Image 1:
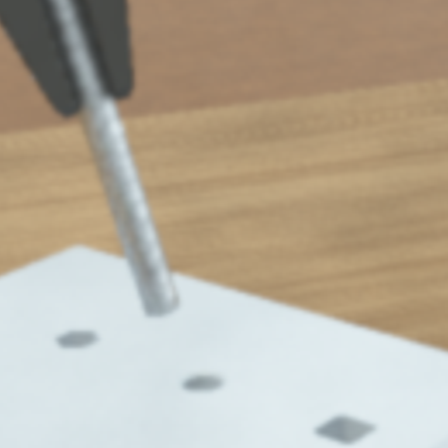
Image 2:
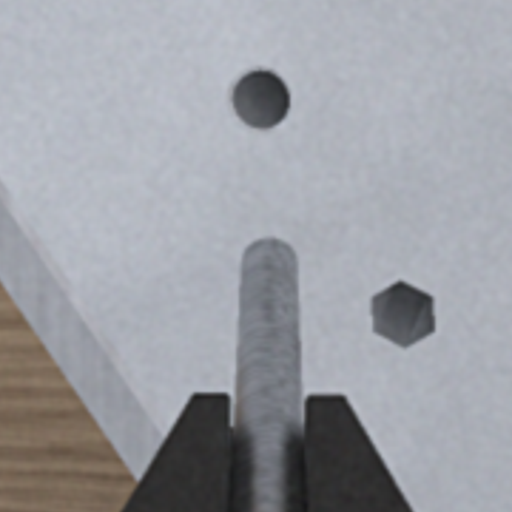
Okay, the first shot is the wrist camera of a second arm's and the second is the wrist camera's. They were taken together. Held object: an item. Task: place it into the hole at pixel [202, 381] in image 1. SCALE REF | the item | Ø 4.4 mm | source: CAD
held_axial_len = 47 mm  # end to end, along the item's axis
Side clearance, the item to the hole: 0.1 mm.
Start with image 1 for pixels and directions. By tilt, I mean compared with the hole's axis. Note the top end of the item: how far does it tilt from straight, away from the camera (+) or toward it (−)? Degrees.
7°

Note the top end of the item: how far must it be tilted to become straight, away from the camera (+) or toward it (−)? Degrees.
-7°

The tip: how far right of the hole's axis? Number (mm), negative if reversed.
-3.9

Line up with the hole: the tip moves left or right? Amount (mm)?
3.9 mm right

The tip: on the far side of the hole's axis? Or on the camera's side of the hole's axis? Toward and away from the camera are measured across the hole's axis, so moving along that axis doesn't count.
far side

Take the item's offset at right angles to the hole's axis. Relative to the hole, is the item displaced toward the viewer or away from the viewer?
Away from the viewer

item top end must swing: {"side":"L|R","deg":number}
{"side":"R","deg":14}

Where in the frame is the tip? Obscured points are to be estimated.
(163, 311)

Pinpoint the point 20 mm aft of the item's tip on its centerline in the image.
(109, 149)

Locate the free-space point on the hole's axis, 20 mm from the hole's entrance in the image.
(193, 212)

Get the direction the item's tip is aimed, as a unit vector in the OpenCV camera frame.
[0.28, 0.91, 0.30]

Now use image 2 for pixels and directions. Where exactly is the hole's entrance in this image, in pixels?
(260, 100)

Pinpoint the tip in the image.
(269, 262)

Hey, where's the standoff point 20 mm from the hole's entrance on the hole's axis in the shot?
(189, 150)

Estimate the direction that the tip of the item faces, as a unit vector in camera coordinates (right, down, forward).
[0.04, -0.40, 0.92]

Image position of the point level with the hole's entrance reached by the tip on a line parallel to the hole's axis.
(280, 248)

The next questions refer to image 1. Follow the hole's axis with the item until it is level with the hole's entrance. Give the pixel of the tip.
(165, 343)
